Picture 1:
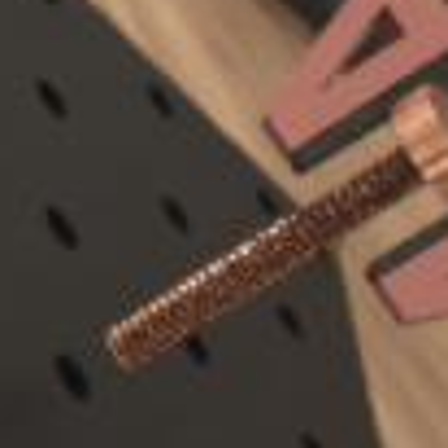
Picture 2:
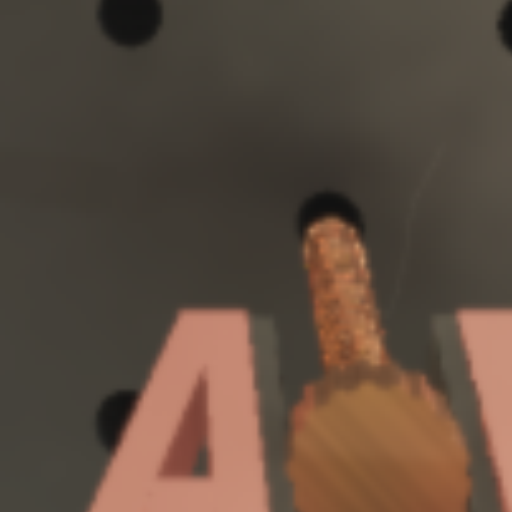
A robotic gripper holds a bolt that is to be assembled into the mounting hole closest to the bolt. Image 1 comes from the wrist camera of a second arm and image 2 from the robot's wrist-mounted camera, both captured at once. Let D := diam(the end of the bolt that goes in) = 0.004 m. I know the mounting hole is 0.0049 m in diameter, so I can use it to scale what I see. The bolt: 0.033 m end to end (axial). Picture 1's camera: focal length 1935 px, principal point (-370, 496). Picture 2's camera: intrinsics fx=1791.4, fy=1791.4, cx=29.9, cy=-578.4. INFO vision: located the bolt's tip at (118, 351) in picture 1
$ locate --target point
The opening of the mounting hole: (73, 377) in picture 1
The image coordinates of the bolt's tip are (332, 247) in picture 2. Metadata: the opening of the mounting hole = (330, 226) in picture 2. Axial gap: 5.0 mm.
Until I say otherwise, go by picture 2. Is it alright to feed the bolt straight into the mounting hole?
Yes. It's lined up and straight, so push it straight in.
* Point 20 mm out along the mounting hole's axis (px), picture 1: (265, 256)
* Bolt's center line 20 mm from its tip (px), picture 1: (317, 225)
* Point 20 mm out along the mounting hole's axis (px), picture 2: (353, 340)
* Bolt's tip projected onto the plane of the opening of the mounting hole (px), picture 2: (327, 222)
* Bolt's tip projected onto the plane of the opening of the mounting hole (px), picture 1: (73, 379)
